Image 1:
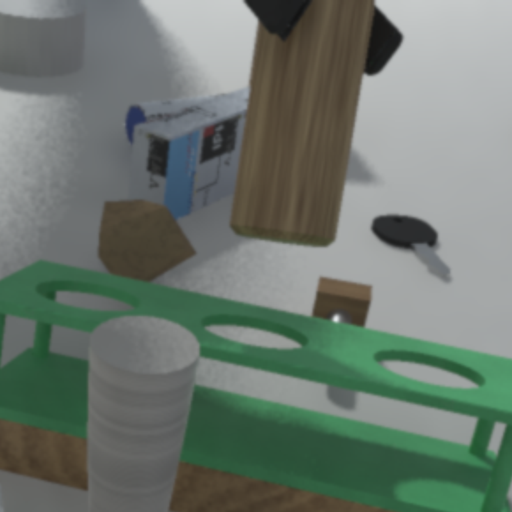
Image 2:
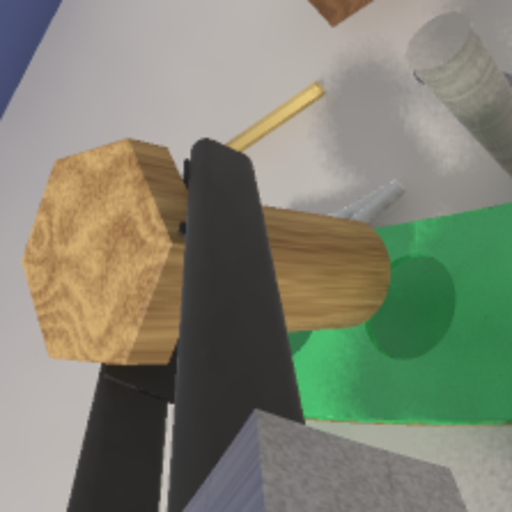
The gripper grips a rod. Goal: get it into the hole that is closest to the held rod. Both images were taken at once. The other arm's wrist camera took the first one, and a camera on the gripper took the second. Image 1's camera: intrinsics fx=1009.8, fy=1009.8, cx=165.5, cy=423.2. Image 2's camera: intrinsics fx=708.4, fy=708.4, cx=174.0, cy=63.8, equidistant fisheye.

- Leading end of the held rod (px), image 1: x=280, y=240
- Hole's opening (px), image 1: x=254, y=330
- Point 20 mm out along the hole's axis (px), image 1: x=269, y=255
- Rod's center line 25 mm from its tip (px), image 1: x=297, y=138
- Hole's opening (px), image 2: x=408, y=306
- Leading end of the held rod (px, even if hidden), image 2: x=347, y=273
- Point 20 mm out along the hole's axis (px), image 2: x=365, y=292
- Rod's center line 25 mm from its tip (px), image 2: x=283, y=270
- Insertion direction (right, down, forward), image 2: [0.75, 0.42, 0.51]
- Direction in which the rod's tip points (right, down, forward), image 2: [0.73, 0.25, 0.64]
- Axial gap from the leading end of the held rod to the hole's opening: 24.9 mm
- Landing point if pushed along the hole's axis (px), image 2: x=401, y=293
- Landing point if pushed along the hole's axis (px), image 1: x=261, y=336
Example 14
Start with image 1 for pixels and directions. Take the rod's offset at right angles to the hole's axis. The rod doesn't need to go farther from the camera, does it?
Yes, it does.
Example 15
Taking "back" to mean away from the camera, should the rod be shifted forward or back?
back
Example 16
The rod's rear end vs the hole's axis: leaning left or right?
Left
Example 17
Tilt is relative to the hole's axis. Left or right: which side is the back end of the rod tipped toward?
Left
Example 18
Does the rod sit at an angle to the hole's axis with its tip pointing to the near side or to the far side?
Near side
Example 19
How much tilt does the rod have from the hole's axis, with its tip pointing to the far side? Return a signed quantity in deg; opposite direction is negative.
-12
